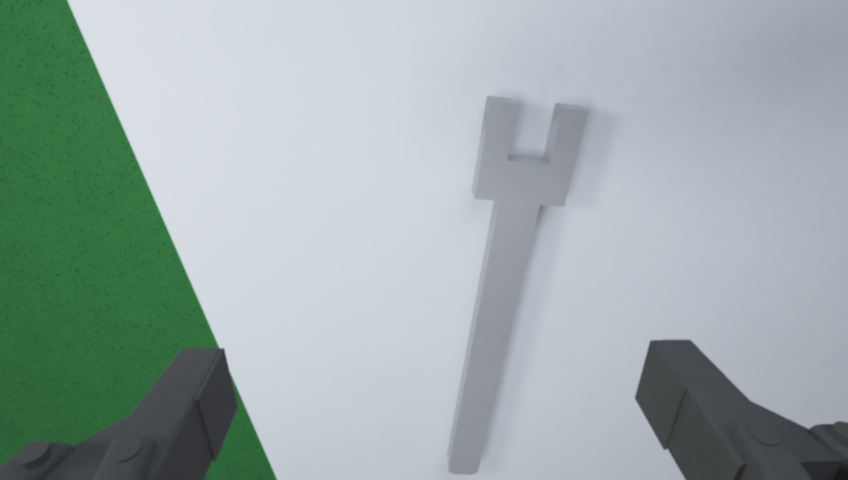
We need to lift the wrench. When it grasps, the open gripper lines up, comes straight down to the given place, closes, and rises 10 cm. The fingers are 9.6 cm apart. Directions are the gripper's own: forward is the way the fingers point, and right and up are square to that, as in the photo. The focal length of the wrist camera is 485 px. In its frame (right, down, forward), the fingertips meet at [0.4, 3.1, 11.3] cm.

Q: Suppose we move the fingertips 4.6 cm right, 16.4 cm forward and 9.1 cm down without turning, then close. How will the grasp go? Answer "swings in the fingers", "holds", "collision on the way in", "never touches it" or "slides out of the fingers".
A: holds

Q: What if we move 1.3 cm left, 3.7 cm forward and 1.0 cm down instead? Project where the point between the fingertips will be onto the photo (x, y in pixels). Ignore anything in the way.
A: [390, 316]

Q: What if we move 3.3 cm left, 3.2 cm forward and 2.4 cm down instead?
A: [326, 362]

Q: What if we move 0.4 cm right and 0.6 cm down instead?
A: [456, 392]

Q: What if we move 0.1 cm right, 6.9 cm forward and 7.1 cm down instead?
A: [429, 388]

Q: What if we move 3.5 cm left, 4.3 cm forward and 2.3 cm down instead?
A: [325, 338]

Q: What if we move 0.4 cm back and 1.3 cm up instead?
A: [441, 341]
